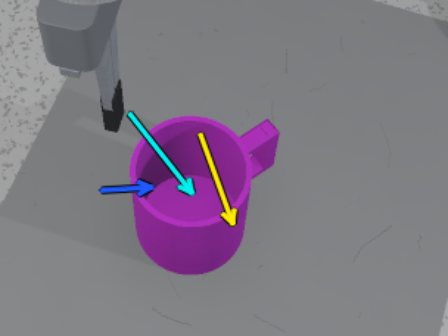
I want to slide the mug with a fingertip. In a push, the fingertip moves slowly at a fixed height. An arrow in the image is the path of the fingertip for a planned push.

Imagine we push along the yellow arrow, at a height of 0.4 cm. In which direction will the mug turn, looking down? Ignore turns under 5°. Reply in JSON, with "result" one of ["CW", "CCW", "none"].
{"result": "CW"}

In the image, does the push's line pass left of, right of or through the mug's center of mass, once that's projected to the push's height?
Right of it

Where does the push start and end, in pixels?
From (200, 134) to (232, 223)
